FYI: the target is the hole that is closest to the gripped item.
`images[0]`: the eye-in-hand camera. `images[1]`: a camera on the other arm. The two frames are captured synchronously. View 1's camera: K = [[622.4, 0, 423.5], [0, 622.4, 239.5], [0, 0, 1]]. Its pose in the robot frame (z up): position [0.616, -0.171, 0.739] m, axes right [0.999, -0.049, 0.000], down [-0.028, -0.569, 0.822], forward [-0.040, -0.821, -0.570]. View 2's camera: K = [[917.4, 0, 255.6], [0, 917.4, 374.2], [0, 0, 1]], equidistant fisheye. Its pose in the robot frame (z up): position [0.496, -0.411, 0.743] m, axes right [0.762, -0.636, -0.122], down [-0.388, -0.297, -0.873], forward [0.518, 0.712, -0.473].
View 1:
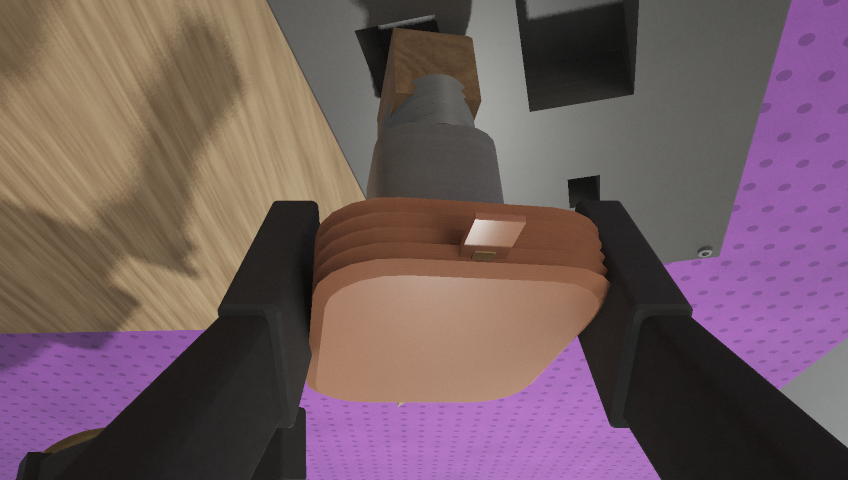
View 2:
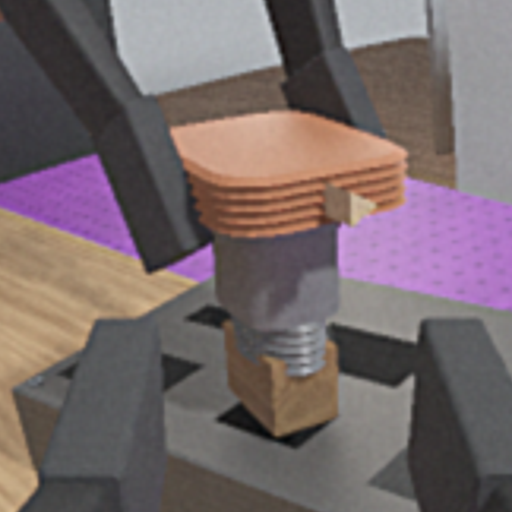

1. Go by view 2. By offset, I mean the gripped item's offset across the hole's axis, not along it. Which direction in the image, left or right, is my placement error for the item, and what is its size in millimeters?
Right, 1.8 mm
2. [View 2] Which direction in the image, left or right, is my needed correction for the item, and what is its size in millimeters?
Left, 1.8 mm
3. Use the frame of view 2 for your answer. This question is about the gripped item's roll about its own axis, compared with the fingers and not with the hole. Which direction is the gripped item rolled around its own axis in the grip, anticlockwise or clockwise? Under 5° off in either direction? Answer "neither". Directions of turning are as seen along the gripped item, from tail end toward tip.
clockwise
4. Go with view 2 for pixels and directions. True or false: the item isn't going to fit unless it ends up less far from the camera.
True
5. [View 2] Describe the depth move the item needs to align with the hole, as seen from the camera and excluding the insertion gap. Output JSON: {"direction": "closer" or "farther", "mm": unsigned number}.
{"direction": "closer", "mm": 1.9}
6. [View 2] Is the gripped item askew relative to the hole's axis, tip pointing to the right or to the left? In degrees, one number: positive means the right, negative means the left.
-4
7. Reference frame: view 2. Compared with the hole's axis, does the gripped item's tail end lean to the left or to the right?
right
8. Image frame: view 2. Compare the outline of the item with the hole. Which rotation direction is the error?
Clockwise
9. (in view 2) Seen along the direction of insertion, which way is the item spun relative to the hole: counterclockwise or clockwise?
It's spun clockwise.
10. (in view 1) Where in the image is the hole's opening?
[409, 71]
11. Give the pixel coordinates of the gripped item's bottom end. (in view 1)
[421, 76]
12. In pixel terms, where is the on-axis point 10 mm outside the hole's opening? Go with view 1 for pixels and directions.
[409, 103]
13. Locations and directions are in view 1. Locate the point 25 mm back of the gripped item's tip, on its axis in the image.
[428, 166]
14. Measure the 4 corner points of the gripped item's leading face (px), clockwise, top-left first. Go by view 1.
[394, 27], [469, 36], [444, 118], [379, 112]
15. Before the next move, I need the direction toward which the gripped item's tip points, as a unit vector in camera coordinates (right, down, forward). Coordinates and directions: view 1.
[-0.06, -0.84, 0.54]
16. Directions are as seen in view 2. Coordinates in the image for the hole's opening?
[275, 417]
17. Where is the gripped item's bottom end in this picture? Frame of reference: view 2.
[281, 404]
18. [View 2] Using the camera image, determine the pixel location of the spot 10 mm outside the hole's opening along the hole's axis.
[270, 381]
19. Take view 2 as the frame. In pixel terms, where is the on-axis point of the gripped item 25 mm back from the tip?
[277, 308]
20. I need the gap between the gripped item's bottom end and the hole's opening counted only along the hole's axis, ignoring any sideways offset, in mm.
2.2 mm
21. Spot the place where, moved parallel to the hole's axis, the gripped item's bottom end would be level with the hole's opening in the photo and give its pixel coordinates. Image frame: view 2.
[282, 412]
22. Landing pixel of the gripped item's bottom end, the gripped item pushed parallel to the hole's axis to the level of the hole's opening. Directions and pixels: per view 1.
[421, 69]
